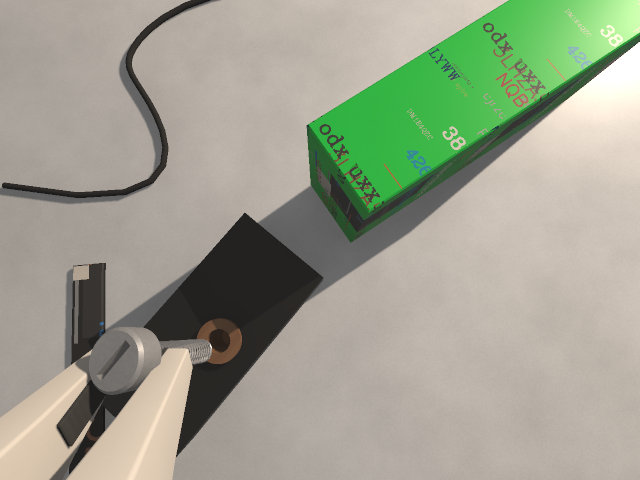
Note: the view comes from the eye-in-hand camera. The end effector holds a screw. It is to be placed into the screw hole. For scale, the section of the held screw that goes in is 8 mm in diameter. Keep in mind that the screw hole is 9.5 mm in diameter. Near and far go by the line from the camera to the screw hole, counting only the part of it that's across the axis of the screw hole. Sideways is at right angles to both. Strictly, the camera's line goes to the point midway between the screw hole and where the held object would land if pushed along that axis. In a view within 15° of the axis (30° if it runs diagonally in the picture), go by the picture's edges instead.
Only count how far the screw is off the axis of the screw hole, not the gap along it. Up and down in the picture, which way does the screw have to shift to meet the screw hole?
Up
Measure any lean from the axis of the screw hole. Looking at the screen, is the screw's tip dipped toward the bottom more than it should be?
Yes
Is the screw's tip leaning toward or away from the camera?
It's leaning toward the camera.
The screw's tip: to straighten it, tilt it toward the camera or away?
Away, by 9.4°.
